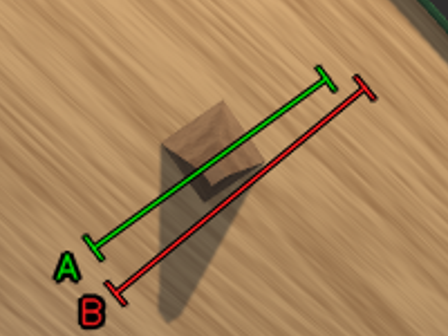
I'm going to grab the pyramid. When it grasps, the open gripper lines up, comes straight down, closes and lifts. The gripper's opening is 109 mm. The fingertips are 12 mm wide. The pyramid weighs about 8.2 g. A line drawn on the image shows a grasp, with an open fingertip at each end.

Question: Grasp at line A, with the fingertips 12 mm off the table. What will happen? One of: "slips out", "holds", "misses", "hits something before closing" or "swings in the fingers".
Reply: holds
